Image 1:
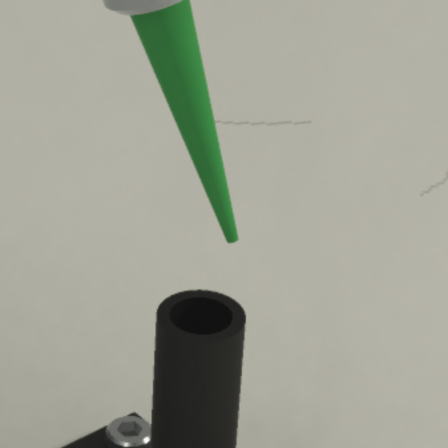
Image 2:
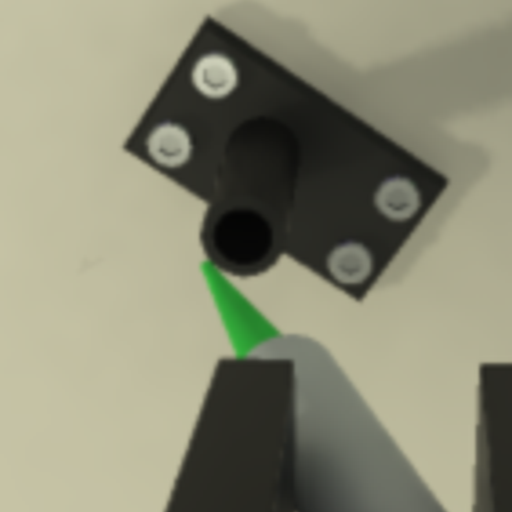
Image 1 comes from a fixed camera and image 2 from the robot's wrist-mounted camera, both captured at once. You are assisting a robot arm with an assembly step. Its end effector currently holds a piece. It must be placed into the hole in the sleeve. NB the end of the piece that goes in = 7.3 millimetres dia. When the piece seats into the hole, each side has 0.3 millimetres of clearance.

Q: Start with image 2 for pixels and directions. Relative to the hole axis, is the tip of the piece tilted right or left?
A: left
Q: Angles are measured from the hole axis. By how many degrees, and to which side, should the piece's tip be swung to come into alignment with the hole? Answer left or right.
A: 21 degrees, right
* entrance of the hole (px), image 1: (201, 315)
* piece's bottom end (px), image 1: (232, 240)
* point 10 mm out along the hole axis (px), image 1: (205, 248)
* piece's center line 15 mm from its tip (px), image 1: (197, 128)
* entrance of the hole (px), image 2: (243, 236)
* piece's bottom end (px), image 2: (206, 265)
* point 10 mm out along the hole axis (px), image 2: (236, 264)
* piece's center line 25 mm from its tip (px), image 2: (264, 353)
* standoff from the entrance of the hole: 13 mm
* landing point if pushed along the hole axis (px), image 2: (216, 231)
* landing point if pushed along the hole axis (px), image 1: (226, 324)
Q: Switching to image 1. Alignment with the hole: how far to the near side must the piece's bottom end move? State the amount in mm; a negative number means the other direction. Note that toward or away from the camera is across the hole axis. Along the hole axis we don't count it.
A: -1
